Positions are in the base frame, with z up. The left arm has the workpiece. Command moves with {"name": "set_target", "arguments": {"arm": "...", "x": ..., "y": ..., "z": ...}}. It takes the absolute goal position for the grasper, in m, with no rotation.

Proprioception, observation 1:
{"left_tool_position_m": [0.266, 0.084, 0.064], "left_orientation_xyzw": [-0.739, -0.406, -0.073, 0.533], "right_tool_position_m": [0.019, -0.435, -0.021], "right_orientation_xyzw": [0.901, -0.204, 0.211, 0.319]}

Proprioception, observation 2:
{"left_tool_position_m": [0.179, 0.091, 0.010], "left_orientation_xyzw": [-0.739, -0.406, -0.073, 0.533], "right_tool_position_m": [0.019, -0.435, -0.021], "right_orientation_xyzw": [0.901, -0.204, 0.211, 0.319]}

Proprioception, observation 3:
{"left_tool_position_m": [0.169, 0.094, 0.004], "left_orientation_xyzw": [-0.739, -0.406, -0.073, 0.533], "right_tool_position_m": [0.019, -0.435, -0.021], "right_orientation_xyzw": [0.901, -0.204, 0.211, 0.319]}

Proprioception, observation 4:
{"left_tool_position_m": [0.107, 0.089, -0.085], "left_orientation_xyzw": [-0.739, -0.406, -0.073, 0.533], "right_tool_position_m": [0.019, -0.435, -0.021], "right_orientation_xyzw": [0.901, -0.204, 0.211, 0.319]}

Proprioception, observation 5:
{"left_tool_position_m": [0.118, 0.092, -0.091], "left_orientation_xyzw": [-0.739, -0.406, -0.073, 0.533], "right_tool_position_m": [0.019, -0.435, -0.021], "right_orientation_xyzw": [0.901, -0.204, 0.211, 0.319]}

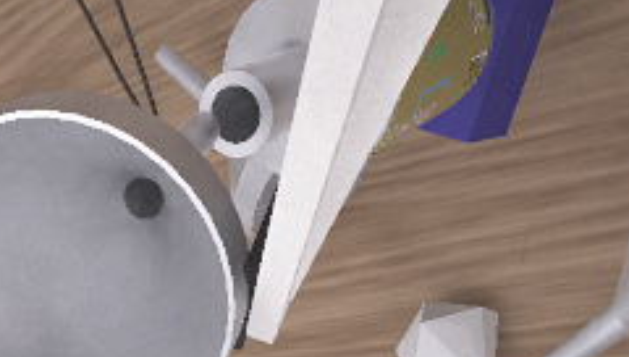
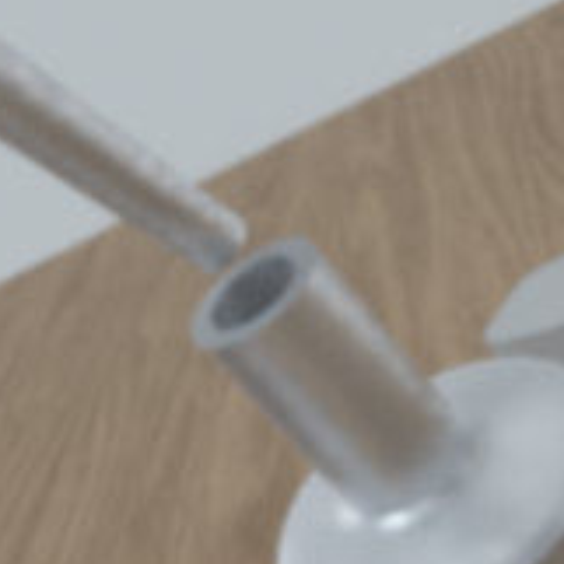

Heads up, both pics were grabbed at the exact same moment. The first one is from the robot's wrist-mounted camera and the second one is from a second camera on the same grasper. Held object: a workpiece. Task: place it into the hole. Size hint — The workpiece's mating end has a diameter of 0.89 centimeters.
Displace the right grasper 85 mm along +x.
{"name": "set_target", "arguments": {"arm": "right", "x": 0.104, "y": -0.435, "z": -0.021}}
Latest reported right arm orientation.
[0.901, -0.204, 0.211, 0.319]
